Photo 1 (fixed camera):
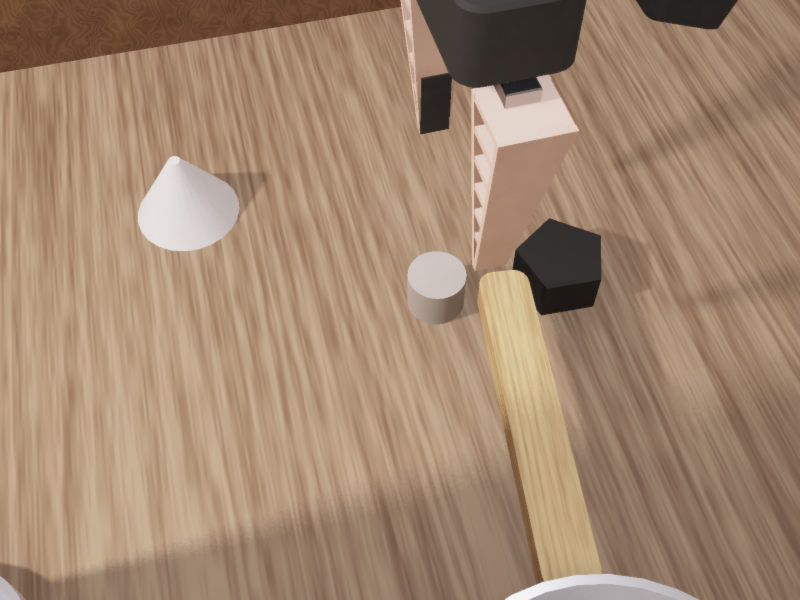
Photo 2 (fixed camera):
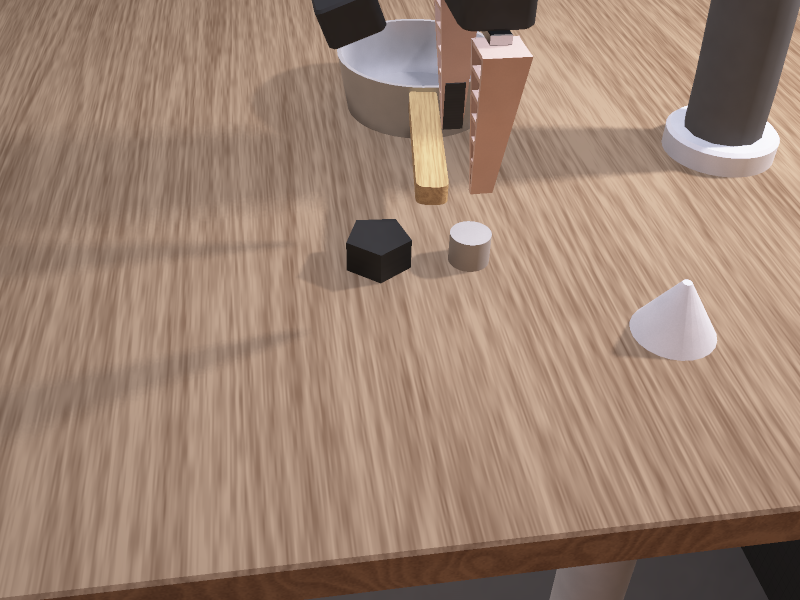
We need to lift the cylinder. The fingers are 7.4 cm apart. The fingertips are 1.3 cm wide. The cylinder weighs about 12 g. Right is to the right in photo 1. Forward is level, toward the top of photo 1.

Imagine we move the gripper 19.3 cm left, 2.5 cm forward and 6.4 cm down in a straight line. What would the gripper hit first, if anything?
The cone
